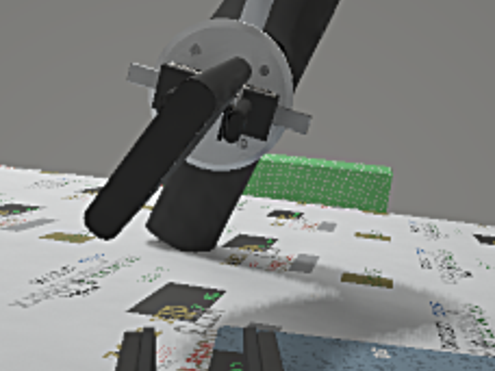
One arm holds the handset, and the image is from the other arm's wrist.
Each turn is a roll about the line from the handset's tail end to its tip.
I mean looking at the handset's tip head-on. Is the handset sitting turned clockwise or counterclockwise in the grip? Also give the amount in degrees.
clockwise, 23.4°
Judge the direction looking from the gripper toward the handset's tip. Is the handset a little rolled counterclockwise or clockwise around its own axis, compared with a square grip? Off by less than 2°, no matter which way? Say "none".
counterclockwise
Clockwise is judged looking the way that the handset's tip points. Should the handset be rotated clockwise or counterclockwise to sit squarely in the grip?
clockwise
